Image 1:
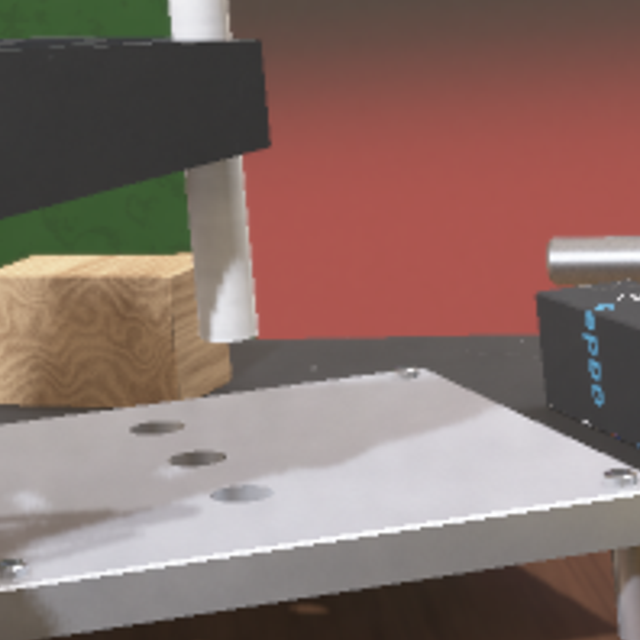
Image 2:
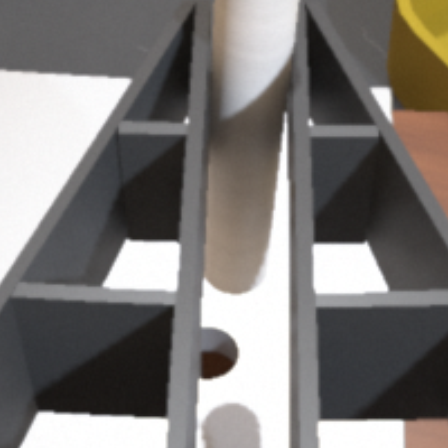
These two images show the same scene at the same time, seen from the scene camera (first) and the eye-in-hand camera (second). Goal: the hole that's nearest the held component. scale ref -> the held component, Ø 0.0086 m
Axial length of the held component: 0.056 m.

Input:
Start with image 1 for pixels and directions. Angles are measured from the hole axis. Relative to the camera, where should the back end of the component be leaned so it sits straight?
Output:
Away from the camera
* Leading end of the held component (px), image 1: [228, 335]

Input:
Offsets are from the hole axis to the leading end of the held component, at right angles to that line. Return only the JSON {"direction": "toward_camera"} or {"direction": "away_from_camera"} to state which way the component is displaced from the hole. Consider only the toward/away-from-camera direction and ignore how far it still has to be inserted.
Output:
{"direction": "toward_camera"}

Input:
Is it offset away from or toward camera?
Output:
Toward
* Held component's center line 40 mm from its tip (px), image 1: [203, 63]
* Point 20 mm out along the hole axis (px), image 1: [229, 357]
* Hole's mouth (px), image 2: [206, 352]
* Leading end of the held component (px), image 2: [234, 268]
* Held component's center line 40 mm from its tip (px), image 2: [251, 63]
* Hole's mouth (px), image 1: [242, 494]

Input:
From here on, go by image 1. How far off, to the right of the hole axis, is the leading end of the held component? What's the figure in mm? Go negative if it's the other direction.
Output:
+0.2
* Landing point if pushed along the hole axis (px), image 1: [244, 501]
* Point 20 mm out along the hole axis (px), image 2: [205, 277]

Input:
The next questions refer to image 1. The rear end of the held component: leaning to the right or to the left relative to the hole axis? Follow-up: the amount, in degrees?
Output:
0 degrees
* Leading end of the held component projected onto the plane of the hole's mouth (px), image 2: [234, 359]

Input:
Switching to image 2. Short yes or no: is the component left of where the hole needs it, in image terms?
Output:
No

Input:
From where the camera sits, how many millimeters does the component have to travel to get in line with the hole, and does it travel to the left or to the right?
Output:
3.9 mm, to the left
